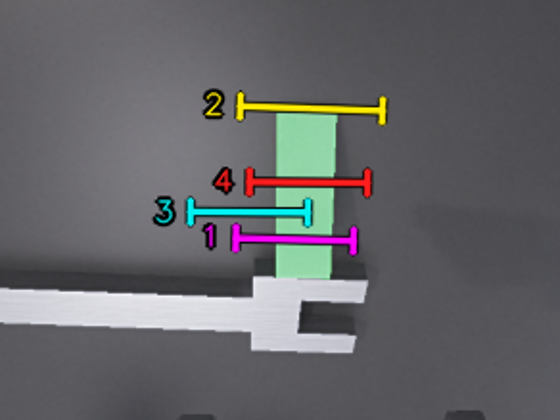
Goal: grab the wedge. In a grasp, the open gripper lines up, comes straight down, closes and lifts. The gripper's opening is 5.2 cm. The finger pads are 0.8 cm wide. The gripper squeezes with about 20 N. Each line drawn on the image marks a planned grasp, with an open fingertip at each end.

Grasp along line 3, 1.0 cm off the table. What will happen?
A finger hits the wedge on the way in.
